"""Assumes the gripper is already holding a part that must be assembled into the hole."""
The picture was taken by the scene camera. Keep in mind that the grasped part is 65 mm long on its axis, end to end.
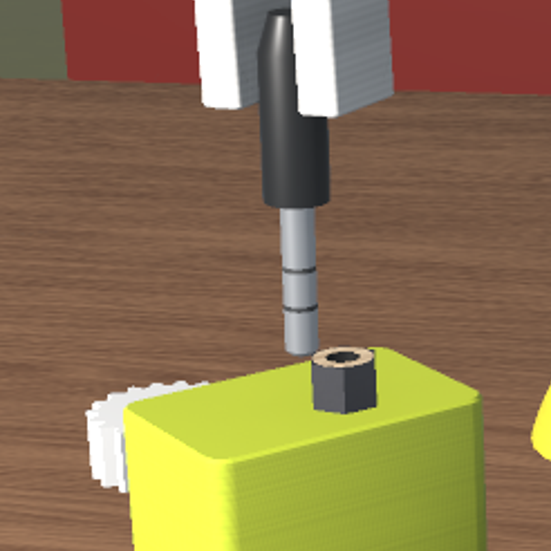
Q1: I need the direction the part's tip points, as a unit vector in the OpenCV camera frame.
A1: [0.00, 0.94, 0.35]

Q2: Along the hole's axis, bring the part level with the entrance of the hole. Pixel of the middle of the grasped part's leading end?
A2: [302, 363]

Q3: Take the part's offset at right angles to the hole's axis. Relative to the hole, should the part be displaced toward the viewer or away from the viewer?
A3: Away from the viewer

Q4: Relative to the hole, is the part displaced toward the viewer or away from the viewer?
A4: Toward the viewer

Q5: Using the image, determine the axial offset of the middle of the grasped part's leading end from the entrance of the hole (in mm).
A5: 2.1 mm

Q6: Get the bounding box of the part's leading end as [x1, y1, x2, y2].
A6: [290, 349, 313, 356]

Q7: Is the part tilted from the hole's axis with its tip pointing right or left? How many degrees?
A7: left, 1.2°

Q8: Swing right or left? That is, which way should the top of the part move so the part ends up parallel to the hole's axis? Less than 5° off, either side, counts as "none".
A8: none

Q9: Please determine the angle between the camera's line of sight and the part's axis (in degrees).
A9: 70.8°

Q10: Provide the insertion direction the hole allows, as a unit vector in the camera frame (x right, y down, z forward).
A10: [0.02, 0.94, 0.33]

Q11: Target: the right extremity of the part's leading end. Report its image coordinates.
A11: [313, 352]

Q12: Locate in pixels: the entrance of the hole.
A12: [342, 357]

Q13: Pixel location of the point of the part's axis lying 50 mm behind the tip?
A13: [293, 94]

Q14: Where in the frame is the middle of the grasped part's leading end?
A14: [302, 352]

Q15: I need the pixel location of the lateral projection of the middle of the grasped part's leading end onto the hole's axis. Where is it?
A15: [342, 346]
